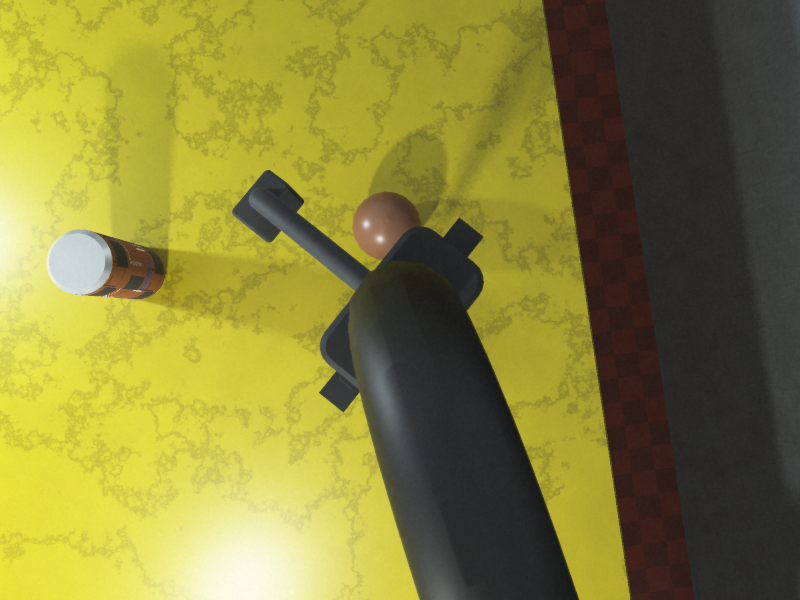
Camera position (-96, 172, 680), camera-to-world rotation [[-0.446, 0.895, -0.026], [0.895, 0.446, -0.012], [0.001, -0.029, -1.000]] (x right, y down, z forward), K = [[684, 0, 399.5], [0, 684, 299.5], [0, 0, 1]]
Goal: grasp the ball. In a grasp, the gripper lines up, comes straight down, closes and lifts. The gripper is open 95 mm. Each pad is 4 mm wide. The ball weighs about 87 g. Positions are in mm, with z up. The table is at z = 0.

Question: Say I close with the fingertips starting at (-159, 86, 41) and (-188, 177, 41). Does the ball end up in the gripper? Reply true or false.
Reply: true
